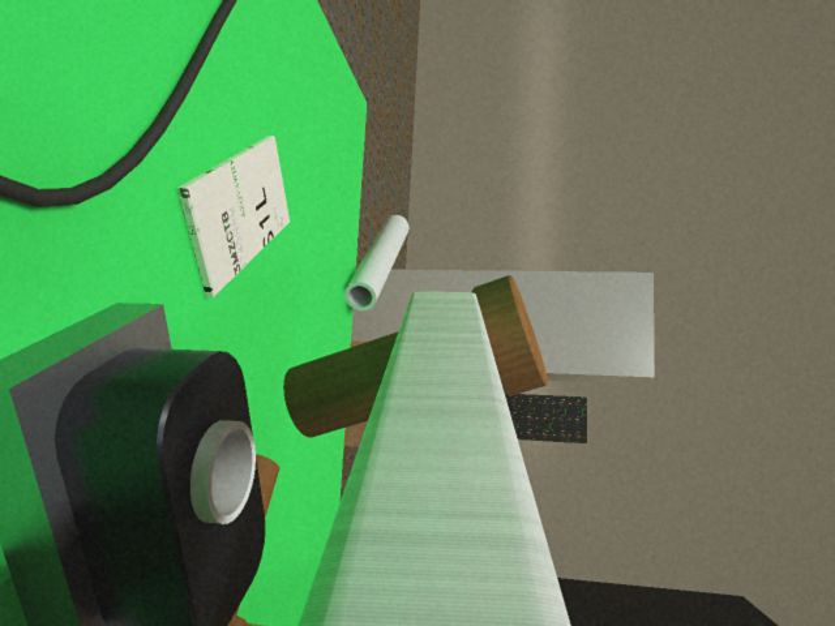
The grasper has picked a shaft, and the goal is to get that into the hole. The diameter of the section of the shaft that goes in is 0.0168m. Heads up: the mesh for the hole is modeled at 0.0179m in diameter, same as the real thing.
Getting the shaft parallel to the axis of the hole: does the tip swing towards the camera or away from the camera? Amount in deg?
9° towards
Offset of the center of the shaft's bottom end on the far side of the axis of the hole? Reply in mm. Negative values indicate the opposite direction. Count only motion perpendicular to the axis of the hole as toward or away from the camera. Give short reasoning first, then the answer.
Tip at (303, 401), hole at (233, 471)
Gap along the axis ≈ 10.8 mm
Pushed straight in, it lands at (259, 399)
Its miss has a component of 16.7 px away from the camera
Scale that way ≈ 1.99 px/mm
Offset = 16.7 / 1.99 = 8.4 mm
Final answer: 8.4
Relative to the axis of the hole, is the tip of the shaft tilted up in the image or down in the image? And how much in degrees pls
18° down
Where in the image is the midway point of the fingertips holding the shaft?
(443, 332)
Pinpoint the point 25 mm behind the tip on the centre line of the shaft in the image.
(402, 369)
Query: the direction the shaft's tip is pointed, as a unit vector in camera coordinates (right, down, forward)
[-0.92, 0.32, 0.23]
